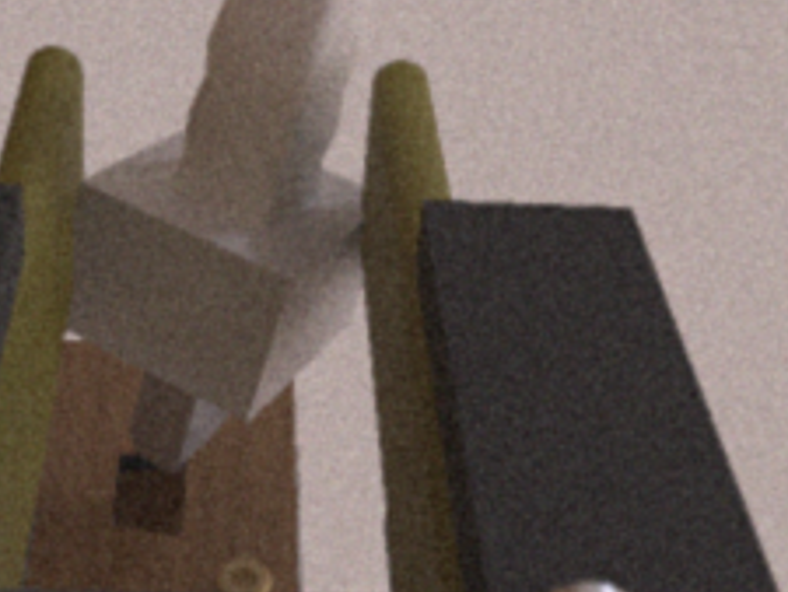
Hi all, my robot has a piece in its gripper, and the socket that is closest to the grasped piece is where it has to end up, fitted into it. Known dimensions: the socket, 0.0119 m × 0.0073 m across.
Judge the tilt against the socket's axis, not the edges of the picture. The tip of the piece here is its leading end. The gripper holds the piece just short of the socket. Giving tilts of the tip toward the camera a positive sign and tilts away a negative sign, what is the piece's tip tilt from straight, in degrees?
+12.5°
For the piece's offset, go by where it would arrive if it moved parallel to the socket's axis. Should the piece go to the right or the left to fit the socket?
It should go to the left.
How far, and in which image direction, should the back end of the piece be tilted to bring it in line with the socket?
11.0° to the left
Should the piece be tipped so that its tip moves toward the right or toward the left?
Its tip should move toward the right.
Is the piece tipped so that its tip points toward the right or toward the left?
Its tip points toward the left.
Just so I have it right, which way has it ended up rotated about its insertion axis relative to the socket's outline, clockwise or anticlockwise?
Clockwise
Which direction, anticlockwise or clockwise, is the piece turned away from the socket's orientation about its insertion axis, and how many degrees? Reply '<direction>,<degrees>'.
clockwise,27.7
